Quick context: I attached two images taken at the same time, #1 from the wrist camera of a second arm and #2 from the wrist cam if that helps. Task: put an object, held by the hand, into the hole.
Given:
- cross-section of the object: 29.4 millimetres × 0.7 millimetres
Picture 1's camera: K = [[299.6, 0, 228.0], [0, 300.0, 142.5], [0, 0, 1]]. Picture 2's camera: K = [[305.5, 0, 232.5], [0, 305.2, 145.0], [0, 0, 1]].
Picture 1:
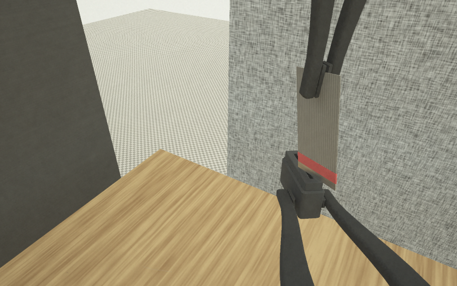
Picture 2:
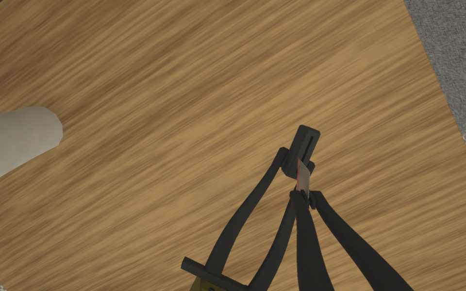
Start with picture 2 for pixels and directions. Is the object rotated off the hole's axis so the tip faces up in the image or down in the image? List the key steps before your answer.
Tip at [297, 177]
50 mm back along its center line: [306, 193]
If it were straight, that would be at [317, 197]
The difference has a component of 4.2 px up in the image
At about 1.62 px/mm, that's 4.2 / 1.62 = 2.6 mm
Its rear end leans asin(2.6 / 50) = 3° that way, so its tip points down in the image
Final answer: Down
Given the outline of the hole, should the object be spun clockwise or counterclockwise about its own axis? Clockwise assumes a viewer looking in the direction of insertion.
Clockwise
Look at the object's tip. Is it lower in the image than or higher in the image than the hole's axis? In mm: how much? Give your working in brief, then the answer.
Tip at [297, 177], hole at [304, 155]
Gap along the axis ≈ 1.7 mm
Pushed straight in, it lands at [296, 176]
Its miss has a component of 21.3 px down in the image
Scale that way ≈ 1.29 px/mm
Offset = 21.3 / 1.29 = 16.5 mm
Final answer: Lower, 16.5 mm
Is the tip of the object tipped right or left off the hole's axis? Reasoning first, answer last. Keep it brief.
Tip at [297, 177]
50 mm back along its center line: [306, 193]
If it were straight, that would be at [317, 197]
The difference has a component of 10.7 px left
At about 1.67 px/mm, that's 10.7 / 1.67 = 6.4 mm
Its rear end leans asin(6.4 / 50) = 7° that way, so its tip points right
Final answer: Right
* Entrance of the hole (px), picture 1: [302, 164]
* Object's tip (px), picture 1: [315, 177]
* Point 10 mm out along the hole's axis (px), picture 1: [304, 149]
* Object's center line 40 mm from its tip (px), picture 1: [316, 108]
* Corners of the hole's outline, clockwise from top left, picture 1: [293, 153], [296, 153], [313, 178], [310, 178]
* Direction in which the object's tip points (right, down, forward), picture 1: [0.12, 0.89, 0.44]
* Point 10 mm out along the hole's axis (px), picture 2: [308, 157]
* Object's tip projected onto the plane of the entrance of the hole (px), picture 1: [315, 180]
